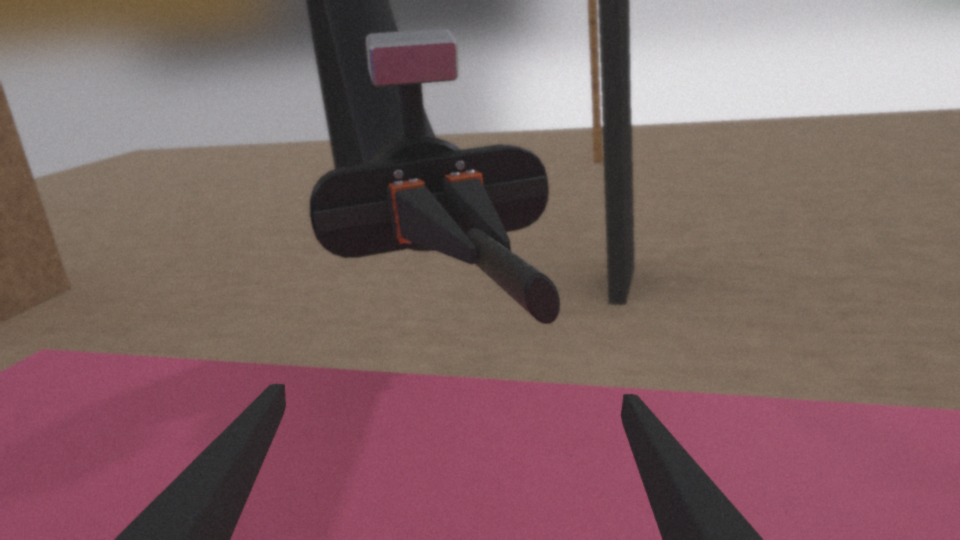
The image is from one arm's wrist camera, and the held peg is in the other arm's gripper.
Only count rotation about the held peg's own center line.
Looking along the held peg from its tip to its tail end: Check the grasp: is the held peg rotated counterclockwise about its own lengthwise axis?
yes
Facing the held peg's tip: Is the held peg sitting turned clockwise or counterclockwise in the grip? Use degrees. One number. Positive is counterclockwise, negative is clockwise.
+14
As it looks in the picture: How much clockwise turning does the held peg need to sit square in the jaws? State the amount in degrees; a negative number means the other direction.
+14
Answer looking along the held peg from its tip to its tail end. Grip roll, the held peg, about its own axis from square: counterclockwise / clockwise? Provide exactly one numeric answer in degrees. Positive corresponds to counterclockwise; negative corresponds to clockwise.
+14
